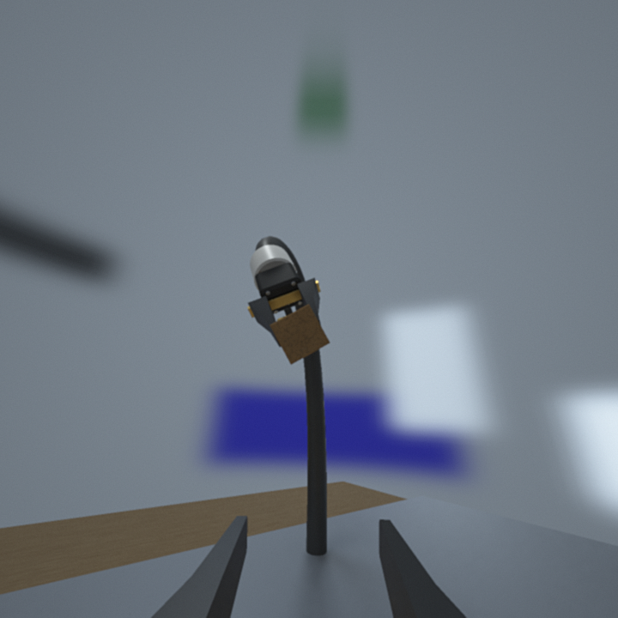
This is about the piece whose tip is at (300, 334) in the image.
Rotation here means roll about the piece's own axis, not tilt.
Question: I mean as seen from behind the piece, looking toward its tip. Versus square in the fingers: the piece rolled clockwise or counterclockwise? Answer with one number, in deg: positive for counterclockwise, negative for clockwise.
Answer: -7
